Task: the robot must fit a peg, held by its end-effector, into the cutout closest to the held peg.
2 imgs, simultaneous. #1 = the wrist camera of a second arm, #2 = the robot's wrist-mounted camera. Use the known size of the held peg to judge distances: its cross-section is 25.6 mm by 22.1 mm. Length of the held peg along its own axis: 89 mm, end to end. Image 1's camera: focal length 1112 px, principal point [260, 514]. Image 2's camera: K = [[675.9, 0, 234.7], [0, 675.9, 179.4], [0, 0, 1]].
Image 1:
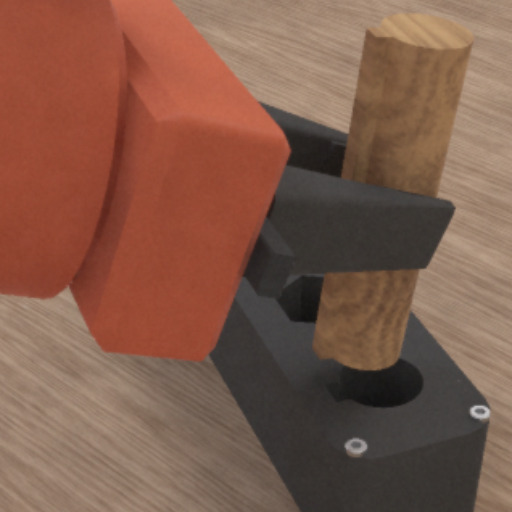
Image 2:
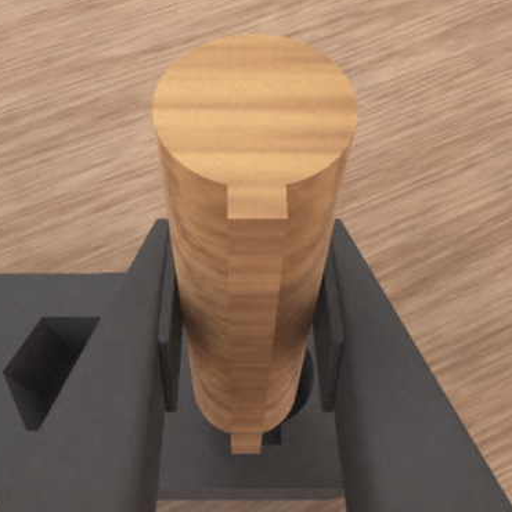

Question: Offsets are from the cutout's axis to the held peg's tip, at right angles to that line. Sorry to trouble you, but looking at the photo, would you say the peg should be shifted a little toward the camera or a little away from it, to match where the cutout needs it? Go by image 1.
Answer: toward

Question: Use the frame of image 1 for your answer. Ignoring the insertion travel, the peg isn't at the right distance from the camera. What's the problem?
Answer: It's too far from the camera.

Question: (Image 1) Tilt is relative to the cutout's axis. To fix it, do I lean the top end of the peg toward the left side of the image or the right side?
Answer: Left side

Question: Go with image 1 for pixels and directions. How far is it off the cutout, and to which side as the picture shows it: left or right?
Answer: 6 mm to the left

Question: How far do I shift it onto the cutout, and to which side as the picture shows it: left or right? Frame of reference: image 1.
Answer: 6 mm to the right

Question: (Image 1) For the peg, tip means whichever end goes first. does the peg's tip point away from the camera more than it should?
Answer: no

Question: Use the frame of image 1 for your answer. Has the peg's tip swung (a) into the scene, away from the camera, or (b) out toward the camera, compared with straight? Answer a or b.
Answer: b

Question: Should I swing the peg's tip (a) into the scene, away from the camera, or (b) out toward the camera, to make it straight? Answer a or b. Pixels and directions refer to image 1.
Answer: a
